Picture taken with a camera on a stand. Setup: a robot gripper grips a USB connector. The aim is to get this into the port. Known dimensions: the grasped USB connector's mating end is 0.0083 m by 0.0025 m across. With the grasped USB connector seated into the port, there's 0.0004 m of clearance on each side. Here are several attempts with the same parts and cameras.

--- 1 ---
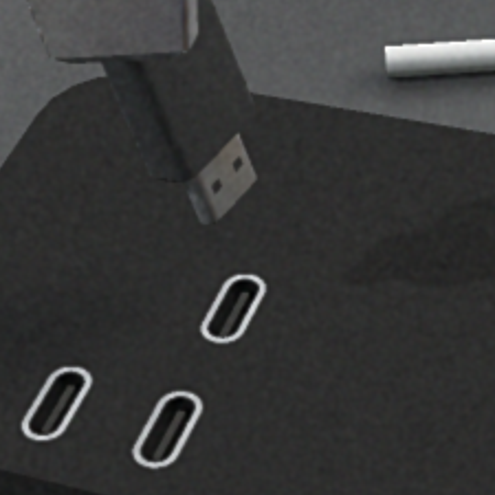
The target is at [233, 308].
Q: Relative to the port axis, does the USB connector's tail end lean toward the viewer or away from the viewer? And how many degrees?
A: 8° away

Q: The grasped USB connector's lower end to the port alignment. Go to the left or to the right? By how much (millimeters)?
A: 0.8 mm left
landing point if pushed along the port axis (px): [237, 276]

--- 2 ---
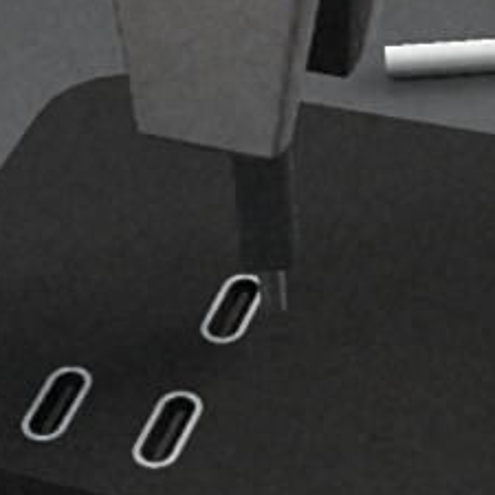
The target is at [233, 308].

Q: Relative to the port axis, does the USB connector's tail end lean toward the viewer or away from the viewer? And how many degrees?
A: 3° away

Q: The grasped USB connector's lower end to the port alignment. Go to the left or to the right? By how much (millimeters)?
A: 4.0 mm left
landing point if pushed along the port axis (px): [275, 325]

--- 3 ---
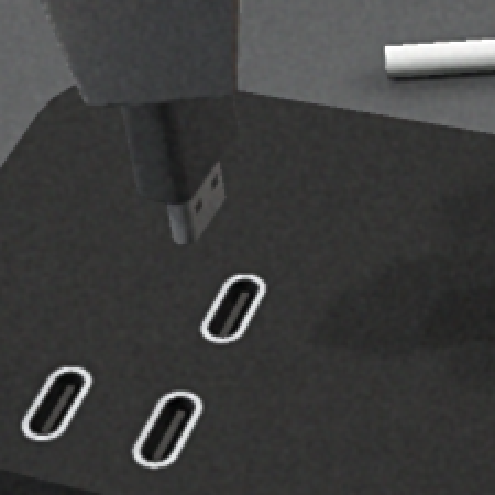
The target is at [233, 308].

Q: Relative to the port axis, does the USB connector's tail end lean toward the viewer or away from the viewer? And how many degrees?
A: 1° away

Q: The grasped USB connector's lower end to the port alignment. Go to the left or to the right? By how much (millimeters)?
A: 2.2 mm right
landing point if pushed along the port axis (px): [215, 342]

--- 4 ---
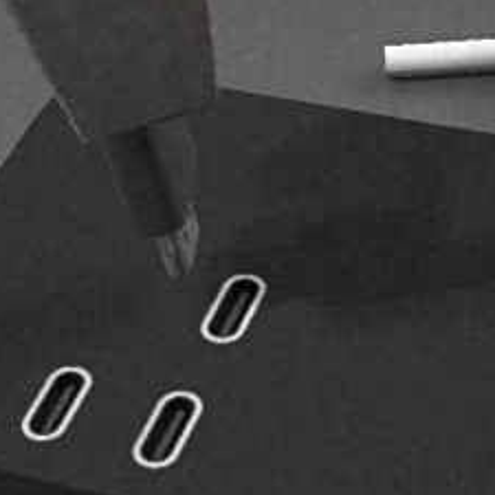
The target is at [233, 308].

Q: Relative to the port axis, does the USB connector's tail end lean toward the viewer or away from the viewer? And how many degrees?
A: 5° away

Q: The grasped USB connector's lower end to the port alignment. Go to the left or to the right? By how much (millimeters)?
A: 4.2 mm right
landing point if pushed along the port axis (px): [188, 284]

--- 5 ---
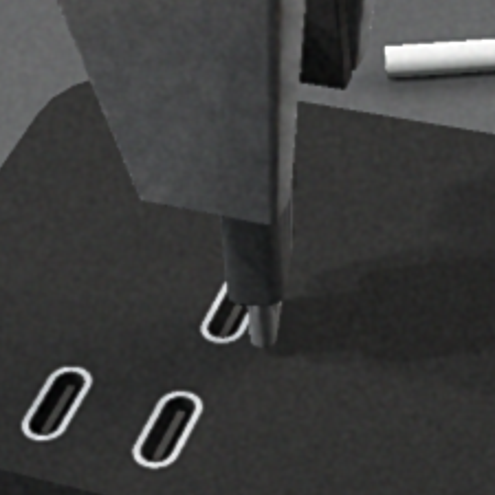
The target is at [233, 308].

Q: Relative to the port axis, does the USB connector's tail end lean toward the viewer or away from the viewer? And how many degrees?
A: 3° away

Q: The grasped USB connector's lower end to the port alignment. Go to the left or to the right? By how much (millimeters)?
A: 3.1 mm left
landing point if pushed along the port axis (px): [267, 331]

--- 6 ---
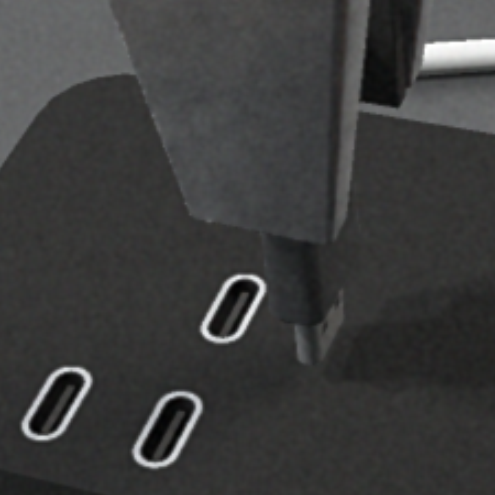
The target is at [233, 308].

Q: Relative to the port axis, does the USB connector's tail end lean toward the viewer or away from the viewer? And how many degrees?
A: 2° away

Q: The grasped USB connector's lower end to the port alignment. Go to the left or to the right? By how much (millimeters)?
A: 8.2 mm left
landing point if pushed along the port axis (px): [323, 358]
